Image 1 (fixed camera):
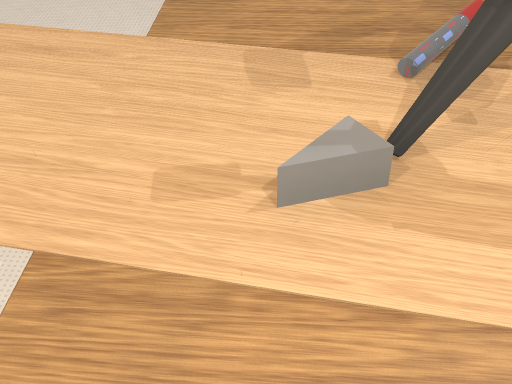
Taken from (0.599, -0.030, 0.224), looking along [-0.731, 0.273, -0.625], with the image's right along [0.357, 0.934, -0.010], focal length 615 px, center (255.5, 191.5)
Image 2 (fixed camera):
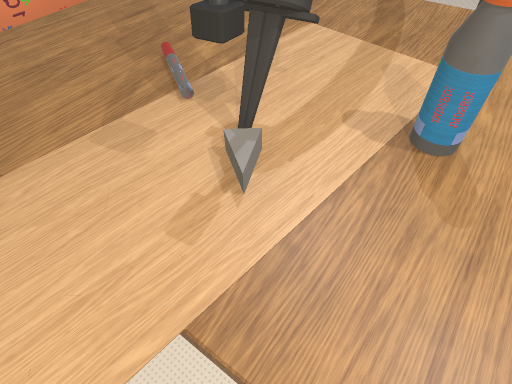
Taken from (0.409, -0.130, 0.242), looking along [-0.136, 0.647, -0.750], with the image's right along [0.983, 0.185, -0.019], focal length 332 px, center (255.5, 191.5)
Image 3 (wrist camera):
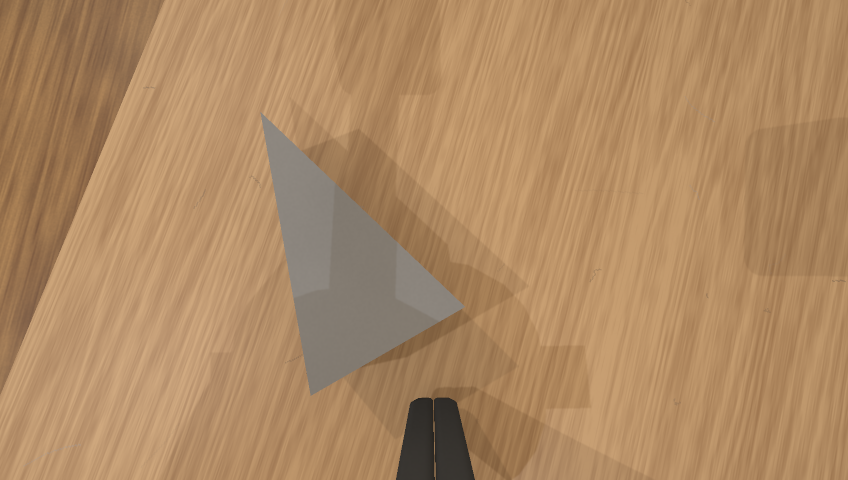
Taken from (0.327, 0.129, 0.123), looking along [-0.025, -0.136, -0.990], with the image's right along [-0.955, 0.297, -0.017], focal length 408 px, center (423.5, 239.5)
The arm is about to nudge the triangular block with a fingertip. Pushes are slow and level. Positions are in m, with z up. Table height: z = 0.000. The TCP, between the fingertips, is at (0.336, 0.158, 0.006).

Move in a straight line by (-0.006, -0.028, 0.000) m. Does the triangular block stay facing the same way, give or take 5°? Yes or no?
No
